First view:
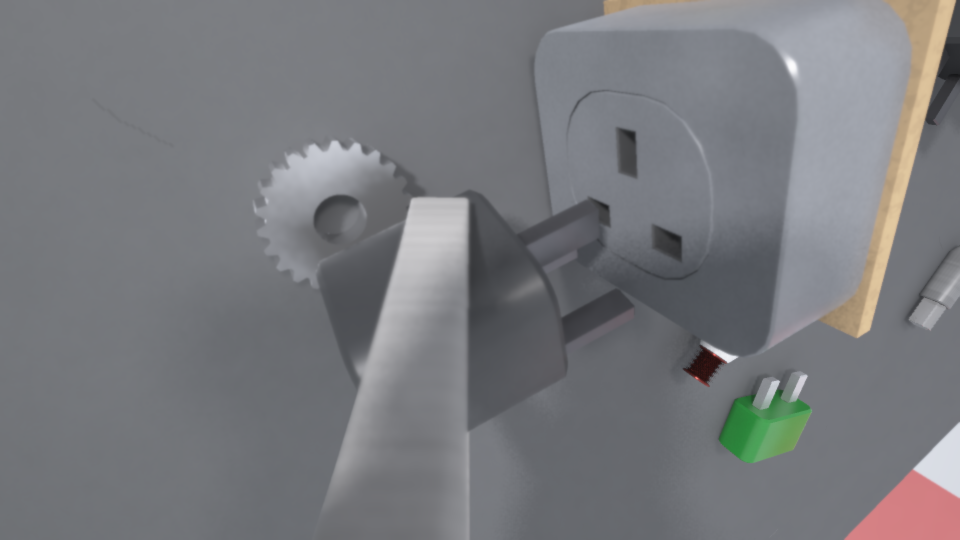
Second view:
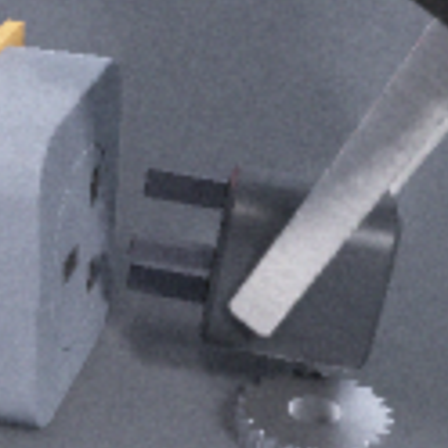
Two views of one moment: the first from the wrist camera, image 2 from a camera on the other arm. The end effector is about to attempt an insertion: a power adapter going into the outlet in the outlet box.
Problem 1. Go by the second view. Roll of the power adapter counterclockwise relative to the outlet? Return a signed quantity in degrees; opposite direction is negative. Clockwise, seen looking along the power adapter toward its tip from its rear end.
-15

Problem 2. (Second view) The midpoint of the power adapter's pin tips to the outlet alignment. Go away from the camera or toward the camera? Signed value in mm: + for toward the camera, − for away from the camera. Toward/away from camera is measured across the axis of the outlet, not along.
+8.7

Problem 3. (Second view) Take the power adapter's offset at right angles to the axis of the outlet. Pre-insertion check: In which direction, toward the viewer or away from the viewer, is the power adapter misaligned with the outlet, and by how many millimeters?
Away from the viewer, 8.7 mm

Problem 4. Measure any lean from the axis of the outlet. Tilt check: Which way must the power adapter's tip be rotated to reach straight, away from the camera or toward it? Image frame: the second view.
The tip must be rotated 9° away from the camera.

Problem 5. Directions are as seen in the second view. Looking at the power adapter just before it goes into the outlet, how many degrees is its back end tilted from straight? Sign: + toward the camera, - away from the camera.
-9°
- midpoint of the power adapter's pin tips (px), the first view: (596, 242)
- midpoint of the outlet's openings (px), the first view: (628, 186)
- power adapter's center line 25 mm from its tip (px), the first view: (495, 294)
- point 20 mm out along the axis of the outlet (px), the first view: (550, 218)
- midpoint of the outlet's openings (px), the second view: (80, 249)
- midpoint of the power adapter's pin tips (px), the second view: (133, 236)
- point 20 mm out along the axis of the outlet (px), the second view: (168, 263)
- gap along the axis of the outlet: 9.5 mm
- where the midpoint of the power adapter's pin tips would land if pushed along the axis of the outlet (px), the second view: (93, 230)
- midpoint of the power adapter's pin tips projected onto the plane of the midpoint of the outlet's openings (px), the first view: (630, 227)

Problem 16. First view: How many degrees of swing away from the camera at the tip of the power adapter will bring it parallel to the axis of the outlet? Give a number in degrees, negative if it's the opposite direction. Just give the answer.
+9

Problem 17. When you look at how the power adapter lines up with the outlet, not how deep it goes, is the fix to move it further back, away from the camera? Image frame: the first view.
No
